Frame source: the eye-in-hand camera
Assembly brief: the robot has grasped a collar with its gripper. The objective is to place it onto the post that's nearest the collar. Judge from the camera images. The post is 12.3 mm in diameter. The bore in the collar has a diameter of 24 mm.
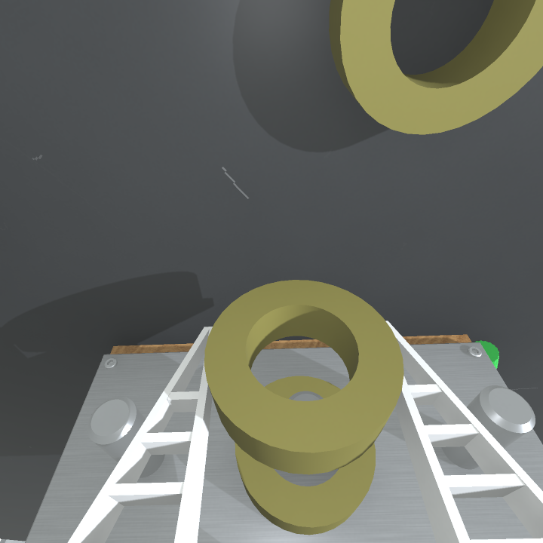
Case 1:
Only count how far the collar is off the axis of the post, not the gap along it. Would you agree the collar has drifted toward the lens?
No
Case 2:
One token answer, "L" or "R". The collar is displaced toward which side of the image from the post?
L
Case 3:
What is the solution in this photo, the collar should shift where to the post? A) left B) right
B
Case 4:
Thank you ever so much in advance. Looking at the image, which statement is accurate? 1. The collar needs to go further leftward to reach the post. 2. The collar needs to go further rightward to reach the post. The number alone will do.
2
